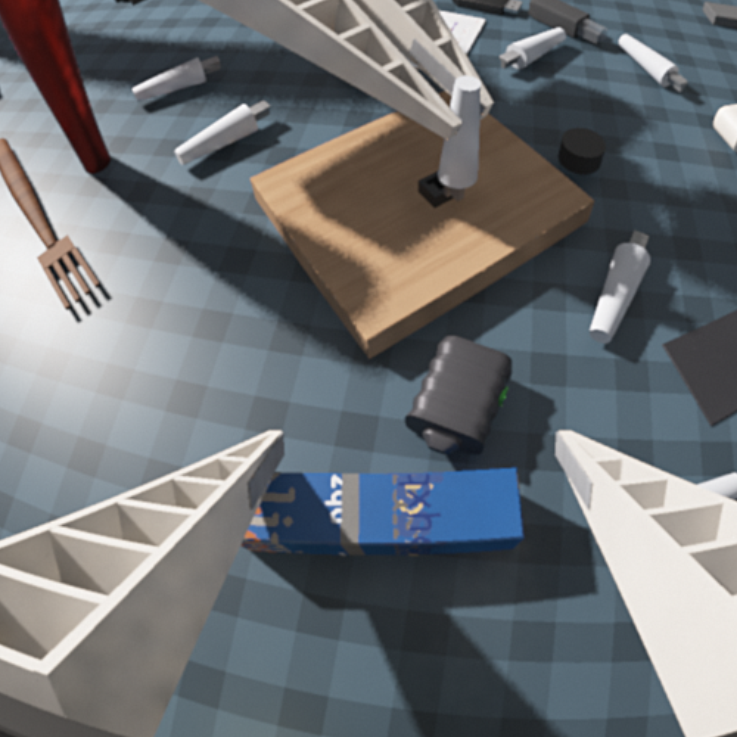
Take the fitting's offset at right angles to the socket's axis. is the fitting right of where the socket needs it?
yes

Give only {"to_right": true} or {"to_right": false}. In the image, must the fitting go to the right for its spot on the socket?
{"to_right": false}

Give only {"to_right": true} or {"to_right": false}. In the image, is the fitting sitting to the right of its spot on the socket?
{"to_right": true}

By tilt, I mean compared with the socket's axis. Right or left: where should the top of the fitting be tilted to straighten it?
left

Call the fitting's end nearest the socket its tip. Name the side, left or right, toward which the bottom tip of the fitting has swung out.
left

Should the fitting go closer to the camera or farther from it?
Farther

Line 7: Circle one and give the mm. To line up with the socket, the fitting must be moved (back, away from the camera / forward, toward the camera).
Back, away from the camera, 7.6 mm

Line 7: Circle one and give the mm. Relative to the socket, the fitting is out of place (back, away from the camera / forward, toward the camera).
Forward, toward the camera, 7.6 mm
